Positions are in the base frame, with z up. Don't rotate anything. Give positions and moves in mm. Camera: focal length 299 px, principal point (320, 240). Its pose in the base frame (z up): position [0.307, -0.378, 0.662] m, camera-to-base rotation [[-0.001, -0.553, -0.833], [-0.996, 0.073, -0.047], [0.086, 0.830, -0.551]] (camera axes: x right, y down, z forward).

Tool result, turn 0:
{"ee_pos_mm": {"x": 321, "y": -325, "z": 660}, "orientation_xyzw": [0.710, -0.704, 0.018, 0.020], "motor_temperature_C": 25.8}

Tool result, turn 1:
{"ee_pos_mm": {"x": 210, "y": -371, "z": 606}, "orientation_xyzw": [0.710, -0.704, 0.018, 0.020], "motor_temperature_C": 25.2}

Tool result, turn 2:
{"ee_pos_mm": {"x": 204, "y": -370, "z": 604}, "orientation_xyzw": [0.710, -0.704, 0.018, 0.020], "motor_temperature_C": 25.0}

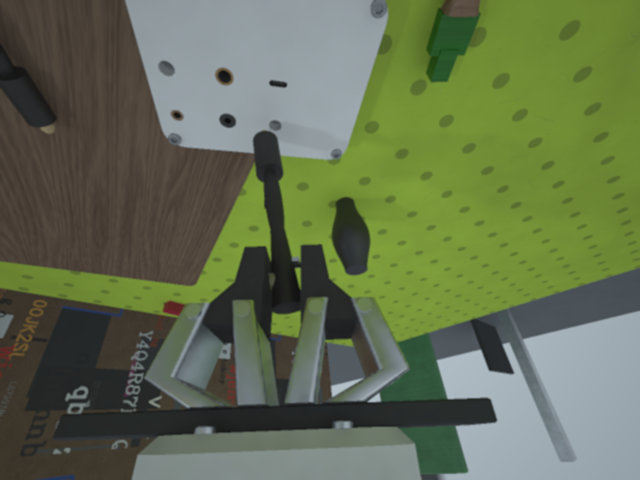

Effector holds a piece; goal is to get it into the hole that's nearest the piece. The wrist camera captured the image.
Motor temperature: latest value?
25.0 C

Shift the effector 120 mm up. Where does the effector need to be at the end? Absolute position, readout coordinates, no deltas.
{"x": 204, "y": -370, "z": 724}
